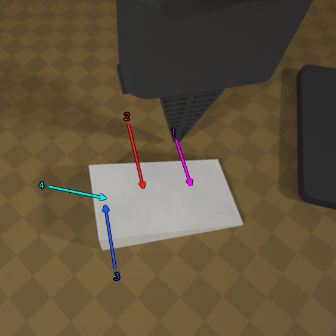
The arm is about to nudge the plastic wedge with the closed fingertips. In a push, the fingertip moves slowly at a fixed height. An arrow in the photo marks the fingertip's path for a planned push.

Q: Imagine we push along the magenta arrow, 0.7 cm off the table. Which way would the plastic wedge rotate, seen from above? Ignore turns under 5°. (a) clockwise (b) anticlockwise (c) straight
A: a

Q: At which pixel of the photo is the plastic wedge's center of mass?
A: [146, 200]

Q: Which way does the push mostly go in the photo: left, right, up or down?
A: down

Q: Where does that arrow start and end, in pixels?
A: From [176, 140] to [190, 184]
